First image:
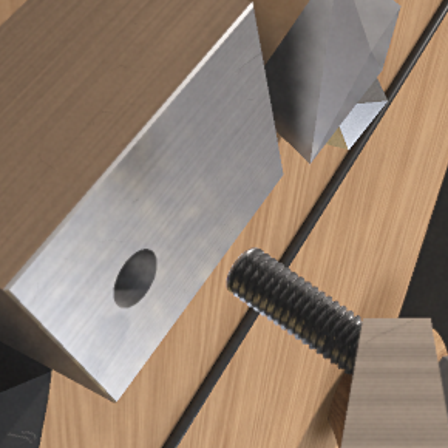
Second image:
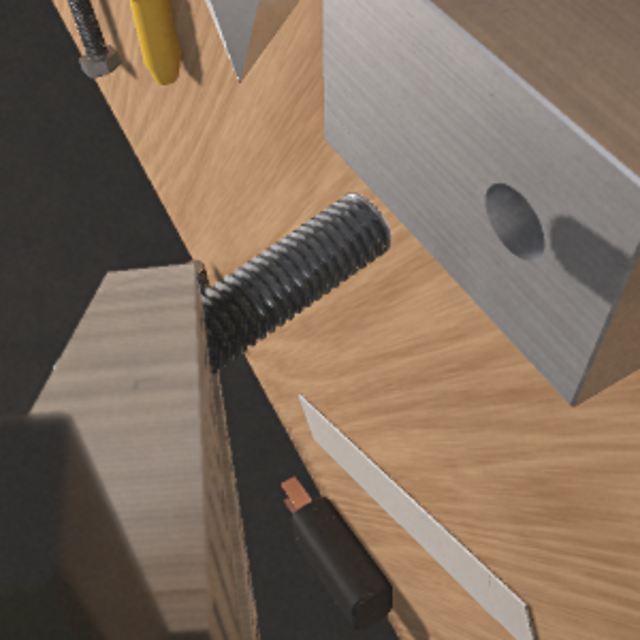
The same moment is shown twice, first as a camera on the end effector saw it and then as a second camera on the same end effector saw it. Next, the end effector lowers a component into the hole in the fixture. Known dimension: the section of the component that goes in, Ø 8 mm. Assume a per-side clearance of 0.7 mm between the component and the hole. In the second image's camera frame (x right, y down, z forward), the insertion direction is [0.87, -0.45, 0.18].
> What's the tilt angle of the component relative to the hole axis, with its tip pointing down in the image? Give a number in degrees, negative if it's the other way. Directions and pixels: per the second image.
-7

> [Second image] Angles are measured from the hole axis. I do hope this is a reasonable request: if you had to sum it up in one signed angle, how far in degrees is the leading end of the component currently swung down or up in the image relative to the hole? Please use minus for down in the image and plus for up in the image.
+7°

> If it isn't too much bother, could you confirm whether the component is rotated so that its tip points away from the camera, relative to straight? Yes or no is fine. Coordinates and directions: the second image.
Yes

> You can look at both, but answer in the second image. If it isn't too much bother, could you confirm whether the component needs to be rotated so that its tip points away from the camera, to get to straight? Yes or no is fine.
No

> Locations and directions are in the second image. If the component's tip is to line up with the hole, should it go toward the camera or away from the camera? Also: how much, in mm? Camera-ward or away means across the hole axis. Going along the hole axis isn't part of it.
4 mm toward

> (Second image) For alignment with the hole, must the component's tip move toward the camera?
Yes
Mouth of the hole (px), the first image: (136, 278)
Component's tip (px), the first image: (243, 269)
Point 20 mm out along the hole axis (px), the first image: (253, 338)
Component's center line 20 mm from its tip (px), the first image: (351, 344)
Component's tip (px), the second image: (368, 221)
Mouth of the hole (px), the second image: (514, 222)
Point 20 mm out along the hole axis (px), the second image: (358, 306)
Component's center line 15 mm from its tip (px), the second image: (263, 294)
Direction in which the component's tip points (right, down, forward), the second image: [0.80, -0.53, 0.27]
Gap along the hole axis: 13 mm
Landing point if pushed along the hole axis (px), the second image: (462, 172)
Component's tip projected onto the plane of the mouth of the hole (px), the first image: (170, 234)

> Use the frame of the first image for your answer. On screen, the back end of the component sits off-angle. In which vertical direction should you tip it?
Up
